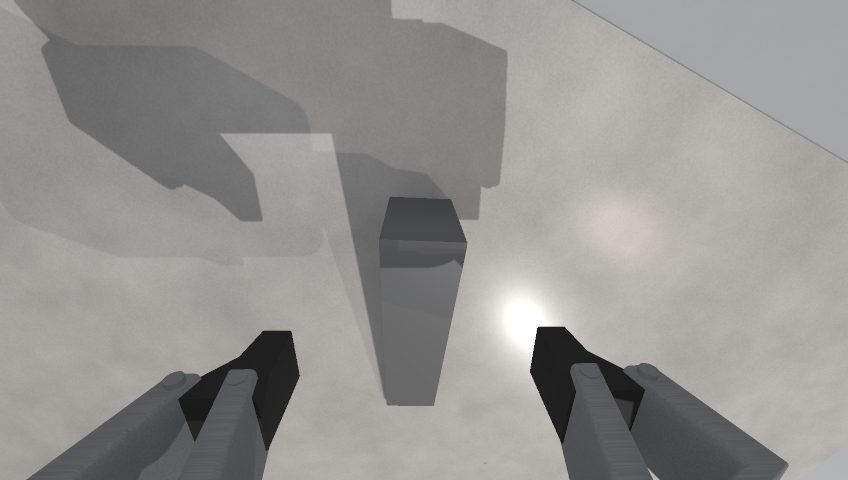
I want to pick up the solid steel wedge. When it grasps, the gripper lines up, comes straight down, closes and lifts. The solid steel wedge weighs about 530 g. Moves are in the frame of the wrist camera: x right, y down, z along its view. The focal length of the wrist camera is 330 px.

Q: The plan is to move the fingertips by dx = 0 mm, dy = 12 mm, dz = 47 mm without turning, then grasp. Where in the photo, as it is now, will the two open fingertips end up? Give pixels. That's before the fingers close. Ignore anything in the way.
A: (335, 345) and (499, 342)

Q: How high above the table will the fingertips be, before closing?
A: 7 mm

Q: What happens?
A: It's held firmly, and lifts cleanly.
